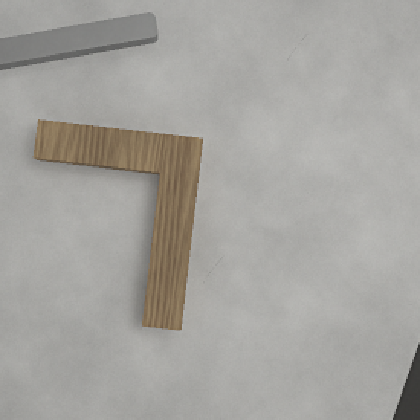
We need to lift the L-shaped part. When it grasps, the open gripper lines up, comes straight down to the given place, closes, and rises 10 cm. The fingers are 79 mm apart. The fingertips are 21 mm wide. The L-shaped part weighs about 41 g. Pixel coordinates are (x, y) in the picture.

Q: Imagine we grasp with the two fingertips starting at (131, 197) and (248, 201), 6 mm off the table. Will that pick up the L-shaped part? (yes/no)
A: yes
